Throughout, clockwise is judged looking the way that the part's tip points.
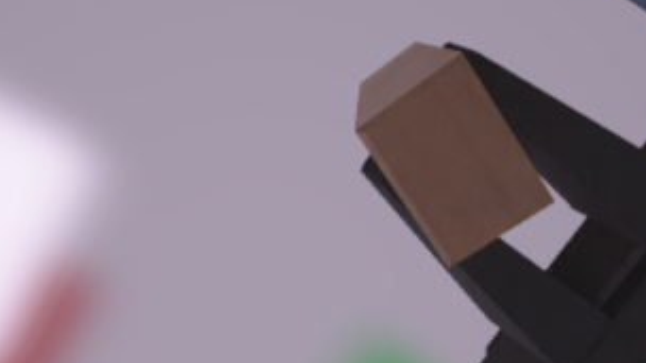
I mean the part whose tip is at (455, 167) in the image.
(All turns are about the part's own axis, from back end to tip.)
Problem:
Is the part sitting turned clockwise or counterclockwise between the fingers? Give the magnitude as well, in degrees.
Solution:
20 degrees counterclockwise
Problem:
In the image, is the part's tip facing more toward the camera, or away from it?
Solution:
Toward
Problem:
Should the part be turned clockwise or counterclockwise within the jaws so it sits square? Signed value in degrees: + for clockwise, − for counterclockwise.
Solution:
20
